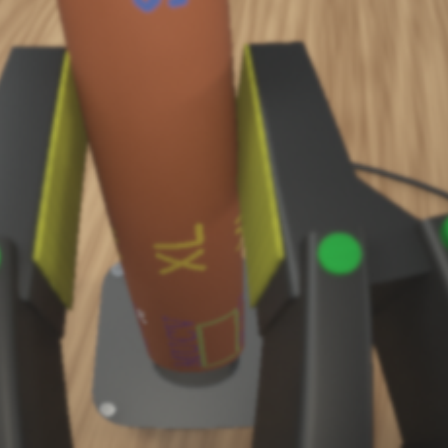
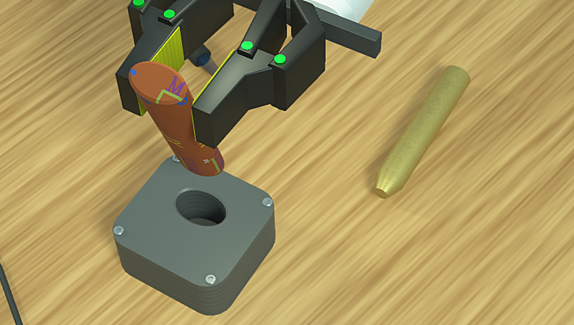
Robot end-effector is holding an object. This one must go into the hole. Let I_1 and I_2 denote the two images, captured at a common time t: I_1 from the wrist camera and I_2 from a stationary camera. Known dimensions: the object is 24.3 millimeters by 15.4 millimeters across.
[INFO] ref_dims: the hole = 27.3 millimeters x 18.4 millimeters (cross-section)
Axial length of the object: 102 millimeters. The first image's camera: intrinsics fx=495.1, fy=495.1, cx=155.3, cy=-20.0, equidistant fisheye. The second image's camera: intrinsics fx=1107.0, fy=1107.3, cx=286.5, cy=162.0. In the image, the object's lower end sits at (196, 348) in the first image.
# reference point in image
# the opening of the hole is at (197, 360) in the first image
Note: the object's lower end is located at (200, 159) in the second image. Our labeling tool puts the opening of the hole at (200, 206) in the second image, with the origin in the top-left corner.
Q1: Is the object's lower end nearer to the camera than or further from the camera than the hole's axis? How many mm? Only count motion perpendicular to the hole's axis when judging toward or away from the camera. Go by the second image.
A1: Further, 0.5 mm
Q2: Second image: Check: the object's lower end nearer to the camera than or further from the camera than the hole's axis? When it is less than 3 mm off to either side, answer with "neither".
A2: neither
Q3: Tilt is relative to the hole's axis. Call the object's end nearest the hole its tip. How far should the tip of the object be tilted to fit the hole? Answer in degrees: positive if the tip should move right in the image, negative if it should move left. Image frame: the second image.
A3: -7°
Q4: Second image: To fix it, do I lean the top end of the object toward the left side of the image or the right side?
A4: Right side
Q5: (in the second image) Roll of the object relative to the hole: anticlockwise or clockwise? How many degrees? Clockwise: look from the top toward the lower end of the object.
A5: Anticlockwise, 2°
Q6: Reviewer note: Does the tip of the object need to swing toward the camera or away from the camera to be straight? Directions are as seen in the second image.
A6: The tip needs to swing 19° toward the camera.
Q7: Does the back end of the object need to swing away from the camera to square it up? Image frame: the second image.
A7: Yes
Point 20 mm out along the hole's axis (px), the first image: (200, 350)
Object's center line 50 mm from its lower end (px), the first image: (176, 223)
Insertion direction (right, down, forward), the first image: [0.02, 0.79, 0.61]
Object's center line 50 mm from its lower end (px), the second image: (181, 125)
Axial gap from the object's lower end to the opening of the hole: 38.1 mm
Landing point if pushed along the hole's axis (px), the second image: (207, 204)
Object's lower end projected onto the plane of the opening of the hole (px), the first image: (190, 367)
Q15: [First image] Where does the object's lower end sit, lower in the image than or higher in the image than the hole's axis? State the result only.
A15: Lower
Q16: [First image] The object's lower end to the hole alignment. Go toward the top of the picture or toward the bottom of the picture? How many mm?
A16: Up, 2.5 mm
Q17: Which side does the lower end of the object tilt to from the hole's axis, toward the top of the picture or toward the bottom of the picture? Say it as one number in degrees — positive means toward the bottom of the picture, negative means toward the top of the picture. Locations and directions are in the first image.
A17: 19
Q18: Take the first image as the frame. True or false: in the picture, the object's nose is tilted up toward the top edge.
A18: False
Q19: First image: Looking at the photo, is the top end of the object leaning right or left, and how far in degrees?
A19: Left, 6°
